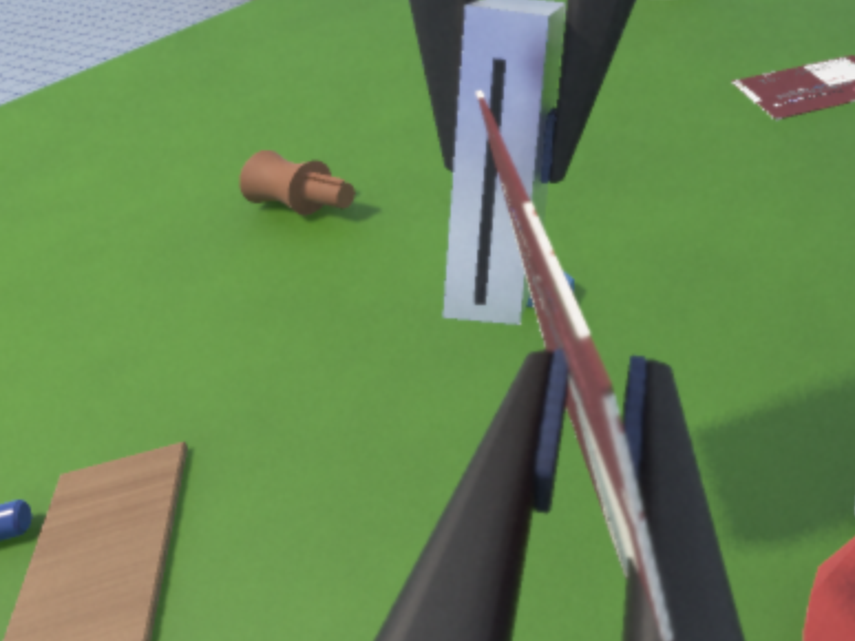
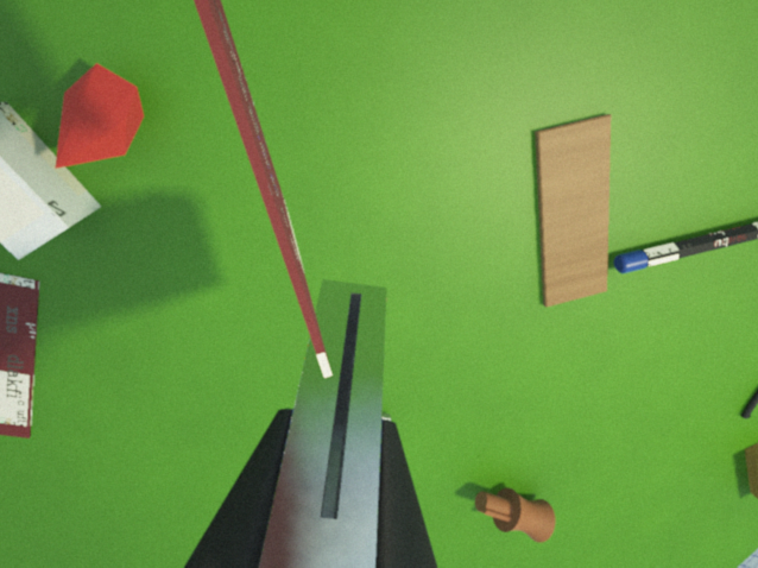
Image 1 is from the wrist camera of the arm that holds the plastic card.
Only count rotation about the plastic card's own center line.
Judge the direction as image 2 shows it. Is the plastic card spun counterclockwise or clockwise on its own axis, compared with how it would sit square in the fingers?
counterclockwise
